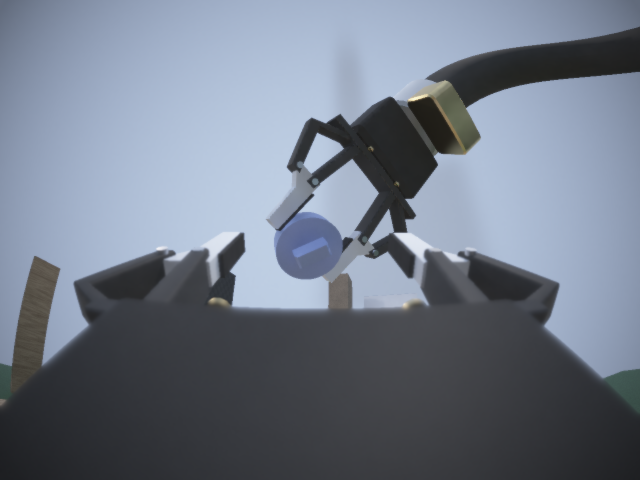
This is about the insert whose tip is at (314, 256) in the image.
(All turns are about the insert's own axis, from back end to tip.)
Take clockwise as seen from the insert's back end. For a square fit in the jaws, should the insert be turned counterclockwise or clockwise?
Clockwise

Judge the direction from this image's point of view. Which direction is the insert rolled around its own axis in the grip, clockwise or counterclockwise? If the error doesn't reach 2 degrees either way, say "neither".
Clockwise
